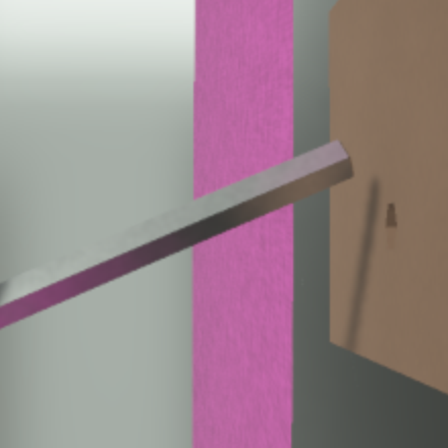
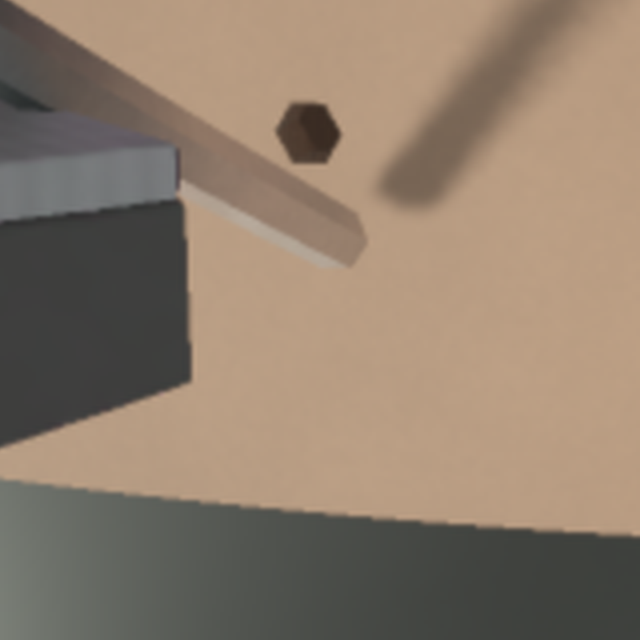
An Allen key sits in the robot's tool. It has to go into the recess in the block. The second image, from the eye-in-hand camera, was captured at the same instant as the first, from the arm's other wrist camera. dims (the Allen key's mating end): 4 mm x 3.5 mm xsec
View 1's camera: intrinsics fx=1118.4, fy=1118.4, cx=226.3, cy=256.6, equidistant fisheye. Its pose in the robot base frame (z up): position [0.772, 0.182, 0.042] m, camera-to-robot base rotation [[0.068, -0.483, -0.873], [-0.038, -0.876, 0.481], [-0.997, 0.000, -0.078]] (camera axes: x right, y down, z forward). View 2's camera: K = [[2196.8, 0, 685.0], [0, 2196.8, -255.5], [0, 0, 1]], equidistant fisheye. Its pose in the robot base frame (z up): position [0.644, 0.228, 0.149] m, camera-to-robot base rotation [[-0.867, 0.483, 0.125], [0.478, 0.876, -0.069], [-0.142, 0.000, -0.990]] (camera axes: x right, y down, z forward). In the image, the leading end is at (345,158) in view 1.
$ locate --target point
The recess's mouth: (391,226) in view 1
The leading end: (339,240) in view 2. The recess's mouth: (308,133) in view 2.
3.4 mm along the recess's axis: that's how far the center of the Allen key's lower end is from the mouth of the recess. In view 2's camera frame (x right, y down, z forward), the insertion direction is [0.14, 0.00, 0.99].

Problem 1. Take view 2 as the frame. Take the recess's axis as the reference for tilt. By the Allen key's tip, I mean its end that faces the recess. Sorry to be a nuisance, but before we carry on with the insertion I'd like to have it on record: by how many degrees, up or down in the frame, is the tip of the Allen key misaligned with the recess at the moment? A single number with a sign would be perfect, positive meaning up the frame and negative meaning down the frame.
-23°
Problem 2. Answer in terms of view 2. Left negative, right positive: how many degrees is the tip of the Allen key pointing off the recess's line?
4°
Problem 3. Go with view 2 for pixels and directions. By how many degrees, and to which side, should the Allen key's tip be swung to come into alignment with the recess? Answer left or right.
4 degrees, left
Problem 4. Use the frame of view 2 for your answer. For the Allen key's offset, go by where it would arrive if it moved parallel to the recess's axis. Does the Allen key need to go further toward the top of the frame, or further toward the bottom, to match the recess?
Further toward the top
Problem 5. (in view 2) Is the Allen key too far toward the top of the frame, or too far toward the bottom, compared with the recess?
Too far toward the bottom
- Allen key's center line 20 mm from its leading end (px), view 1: (131,249)
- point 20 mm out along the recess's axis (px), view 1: (152,225)
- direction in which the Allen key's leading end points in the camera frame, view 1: [0.91, -0.39, 0.14]
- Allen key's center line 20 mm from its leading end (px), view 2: (208,167)
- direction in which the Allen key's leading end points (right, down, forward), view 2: [0.20, 0.39, 0.90]
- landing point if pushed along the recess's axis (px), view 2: (355,228)
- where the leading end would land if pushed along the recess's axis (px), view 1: (383,159)
